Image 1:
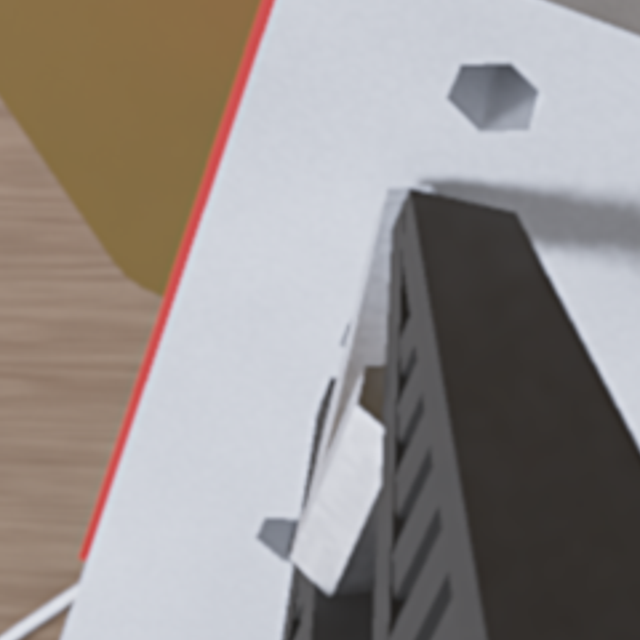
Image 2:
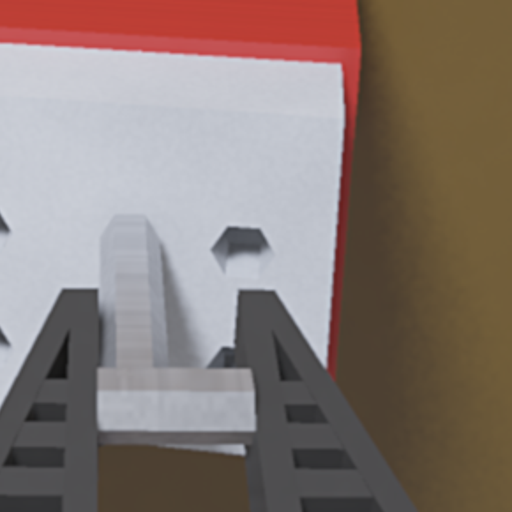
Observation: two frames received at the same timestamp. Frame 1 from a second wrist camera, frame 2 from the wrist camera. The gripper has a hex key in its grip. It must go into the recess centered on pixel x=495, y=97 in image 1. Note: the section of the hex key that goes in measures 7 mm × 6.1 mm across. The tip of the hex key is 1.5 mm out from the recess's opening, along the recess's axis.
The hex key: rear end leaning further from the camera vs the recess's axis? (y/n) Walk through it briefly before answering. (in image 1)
If it were straight, the hex key would be seen about 47° from end-on
It's seen about 39° from end-on
Its rear end leans 47 - 39 = 8° nearer to the camera, so its leading end points further from the camera
Answer: no

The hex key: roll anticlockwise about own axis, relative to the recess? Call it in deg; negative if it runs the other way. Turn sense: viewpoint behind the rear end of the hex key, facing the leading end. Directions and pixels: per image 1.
0

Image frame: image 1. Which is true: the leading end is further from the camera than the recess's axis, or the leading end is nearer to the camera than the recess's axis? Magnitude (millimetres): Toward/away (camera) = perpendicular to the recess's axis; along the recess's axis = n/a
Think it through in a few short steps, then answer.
Image 1: leading end at [418, 214], recess at [495, 97]
Image 2: leading end at [129, 235], recess at [242, 252]
Let g be the gap along the axis, d the offset away from image 1's camera, and s the offset to the right in image 1
s ≈ -3.1 mm
In image 1 it looks 10.5 mm out along the axis: 0.69 g + 0.73 d + 0.01 s = 10.5
In image 2 it looks -13.4 mm across the axis (right is positive): -0.99 d + 0.15 s = -13.4
Solving: g = 1.4 mm, d = 13.1 mm
Answer: 13.1 mm further

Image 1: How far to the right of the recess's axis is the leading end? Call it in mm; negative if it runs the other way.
-3.1
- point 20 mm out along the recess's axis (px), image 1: [439, 295]
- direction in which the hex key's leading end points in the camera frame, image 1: [0.17, -0.47, 0.87]
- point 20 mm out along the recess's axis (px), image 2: [232, 344]
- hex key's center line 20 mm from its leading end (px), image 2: [132, 334]
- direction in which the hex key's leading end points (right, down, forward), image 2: [0.00, -0.36, 0.93]
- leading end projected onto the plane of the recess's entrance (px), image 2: [131, 229]
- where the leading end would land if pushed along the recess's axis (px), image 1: [422, 201]
